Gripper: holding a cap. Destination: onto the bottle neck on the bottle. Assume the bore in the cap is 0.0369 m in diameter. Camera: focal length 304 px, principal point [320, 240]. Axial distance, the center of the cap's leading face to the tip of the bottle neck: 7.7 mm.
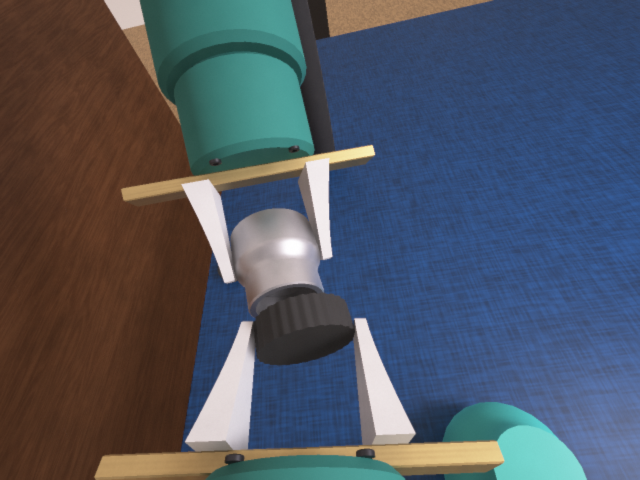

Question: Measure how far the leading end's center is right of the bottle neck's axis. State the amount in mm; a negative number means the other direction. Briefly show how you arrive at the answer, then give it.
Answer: Leading end at [301, 316], bottle neck at [287, 304]
Gap along the axis ≈ 7.7 mm
Pushed straight on, it lands at [297, 301]
Its miss has a component of 9.9 px right
Scale that way ≈ 2.19 px/mm
Offset = 9.9 / 2.19 = 4.5 mm
Answer: +4.5
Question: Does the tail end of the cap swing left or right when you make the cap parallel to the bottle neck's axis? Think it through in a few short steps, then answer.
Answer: Leading end at [301, 316]
10 mm back along its center line: [305, 338]
If it were straight, that would be at [306, 338]
The difference has a component of 0.9 px left
At about 2.36 px/mm, that's 0.9 / 2.36 = 0.4 mm
Its tail end leans asin(0.4 / 10) = 2° that way, so its leading end points right
Answer: Right
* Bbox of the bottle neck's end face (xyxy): [250, 283, 323, 321]
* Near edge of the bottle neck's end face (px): [282, 286]
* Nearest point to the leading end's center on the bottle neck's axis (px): [291, 319]
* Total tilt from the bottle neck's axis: 2°
